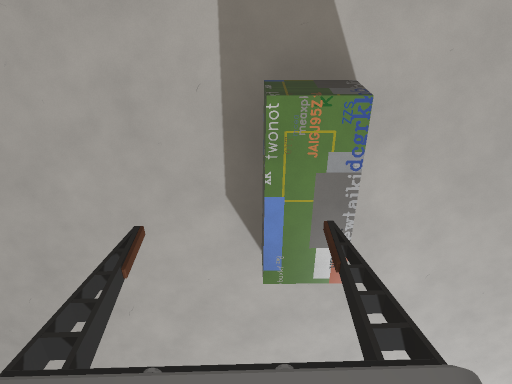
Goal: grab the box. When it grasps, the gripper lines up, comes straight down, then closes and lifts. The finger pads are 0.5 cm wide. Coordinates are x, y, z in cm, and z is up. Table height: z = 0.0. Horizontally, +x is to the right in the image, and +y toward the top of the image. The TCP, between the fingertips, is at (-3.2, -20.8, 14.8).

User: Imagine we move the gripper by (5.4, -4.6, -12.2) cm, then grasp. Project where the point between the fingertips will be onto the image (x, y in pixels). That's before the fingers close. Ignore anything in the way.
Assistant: (305, 188)

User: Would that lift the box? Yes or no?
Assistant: Yes
